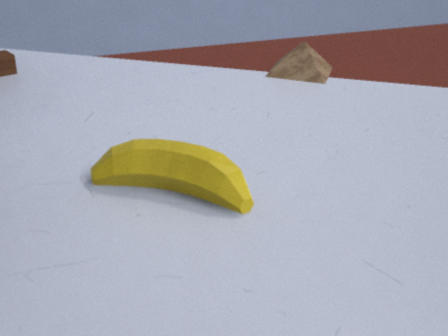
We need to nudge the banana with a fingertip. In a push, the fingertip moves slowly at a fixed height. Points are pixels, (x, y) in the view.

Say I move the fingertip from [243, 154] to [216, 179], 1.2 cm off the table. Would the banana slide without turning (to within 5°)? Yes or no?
No
